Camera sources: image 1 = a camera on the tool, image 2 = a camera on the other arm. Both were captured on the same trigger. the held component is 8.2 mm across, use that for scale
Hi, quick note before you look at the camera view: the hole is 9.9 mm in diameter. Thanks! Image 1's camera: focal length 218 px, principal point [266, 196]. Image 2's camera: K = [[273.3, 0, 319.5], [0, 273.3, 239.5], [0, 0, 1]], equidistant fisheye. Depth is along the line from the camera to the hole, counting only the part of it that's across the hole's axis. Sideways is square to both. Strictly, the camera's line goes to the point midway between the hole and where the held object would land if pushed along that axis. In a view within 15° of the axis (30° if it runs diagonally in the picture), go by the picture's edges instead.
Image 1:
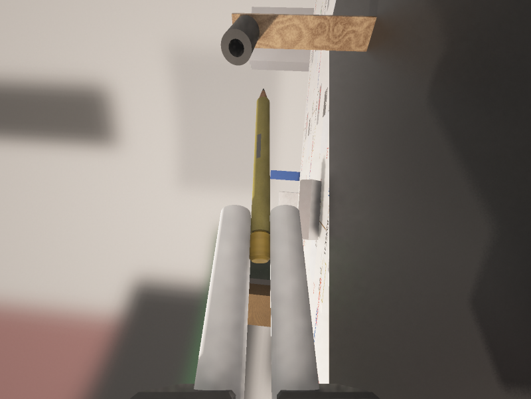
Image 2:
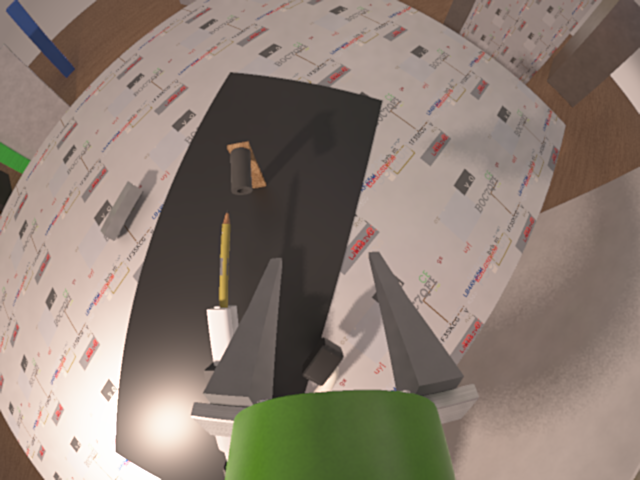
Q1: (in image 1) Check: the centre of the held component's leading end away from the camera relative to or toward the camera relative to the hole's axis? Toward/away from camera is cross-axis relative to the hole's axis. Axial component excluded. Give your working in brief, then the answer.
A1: Image 1: leading end at [263, 89], hole at [236, 48]
Image 2: leading end at [227, 209], hole at [242, 190]
Let g be the gap along the axis, d the offset away from image 1's camera, and s the offset to the right in image 1
s ≈ 25.2 mm
In image 1 it looks 6.9 mm out along the axis: 0.32 g + 0.92 d - 0.22 s = 6.9
In image 2 it looks 17.8 mm out along the axis: 0.92 g - 0.09 d + 0.38 s = 17.8
Solving: g = 9.9 mm, d = 10.1 mm
Final answer: Away
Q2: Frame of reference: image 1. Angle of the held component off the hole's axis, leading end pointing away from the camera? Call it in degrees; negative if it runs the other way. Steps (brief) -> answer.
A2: Leading end at [263, 89]
50 mm back along its center line: [262, 142]
If it were straight, that would be at [253, 129]
The difference has a component of 8.6 px away from the camera
At about 1.63 px/mm, that's 8.6 / 1.63 = 5.3 mm
Its rear end leans asin(5.3 / 50) = 6° that way, so its leading end points toward the camera
Final answer: -6
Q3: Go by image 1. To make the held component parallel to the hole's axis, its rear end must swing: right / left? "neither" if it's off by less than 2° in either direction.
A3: Left
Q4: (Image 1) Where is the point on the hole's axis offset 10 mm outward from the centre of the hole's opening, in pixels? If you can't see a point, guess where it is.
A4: [233, 53]
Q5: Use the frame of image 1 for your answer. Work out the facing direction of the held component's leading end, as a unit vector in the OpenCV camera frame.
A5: [0.01, -0.84, 0.54]
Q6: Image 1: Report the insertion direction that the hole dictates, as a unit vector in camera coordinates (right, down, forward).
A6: [0.10, -0.74, 0.66]
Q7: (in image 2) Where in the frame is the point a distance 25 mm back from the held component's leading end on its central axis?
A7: [225, 235]
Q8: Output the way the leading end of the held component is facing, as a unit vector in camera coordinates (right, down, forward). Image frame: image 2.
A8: [0.02, -0.99, 0.11]
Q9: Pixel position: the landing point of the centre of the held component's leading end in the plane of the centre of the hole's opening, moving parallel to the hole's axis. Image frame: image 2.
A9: [227, 200]
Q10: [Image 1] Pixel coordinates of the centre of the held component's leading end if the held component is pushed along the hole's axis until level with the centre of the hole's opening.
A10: [264, 83]
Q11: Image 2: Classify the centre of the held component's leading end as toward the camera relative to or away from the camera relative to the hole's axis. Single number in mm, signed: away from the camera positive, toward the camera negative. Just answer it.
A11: 22.8
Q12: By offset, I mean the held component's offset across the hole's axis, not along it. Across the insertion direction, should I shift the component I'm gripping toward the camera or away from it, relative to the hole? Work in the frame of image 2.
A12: I should shift it toward the camera.
